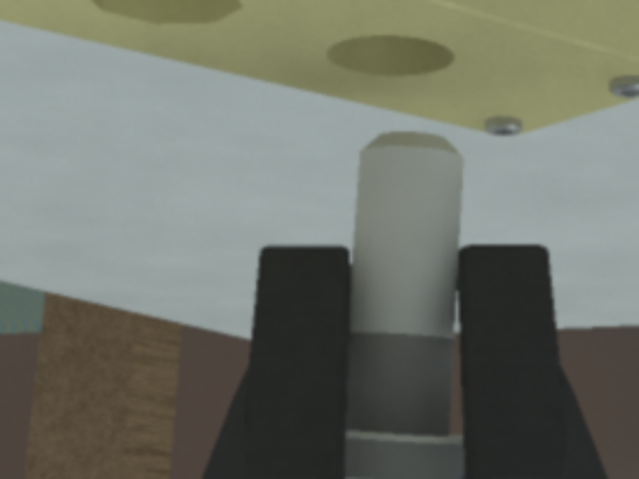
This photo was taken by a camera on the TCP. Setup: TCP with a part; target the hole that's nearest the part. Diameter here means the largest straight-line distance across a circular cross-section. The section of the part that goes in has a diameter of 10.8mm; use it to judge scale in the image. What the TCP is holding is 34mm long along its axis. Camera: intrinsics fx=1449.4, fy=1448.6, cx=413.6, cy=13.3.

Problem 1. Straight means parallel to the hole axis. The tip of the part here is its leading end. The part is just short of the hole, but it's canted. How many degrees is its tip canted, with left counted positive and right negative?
-2°

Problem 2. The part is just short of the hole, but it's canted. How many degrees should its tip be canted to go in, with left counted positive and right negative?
+2°

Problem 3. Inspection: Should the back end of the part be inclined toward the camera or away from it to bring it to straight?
The back end should be inclined 5° toward the camera.

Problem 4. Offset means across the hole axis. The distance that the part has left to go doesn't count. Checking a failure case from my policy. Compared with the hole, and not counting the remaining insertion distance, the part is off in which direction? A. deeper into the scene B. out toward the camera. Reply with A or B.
A

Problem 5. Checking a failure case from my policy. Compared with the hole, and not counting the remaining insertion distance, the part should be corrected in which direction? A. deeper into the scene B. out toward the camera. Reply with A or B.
B

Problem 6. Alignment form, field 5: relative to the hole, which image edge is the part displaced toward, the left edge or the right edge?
Right edge
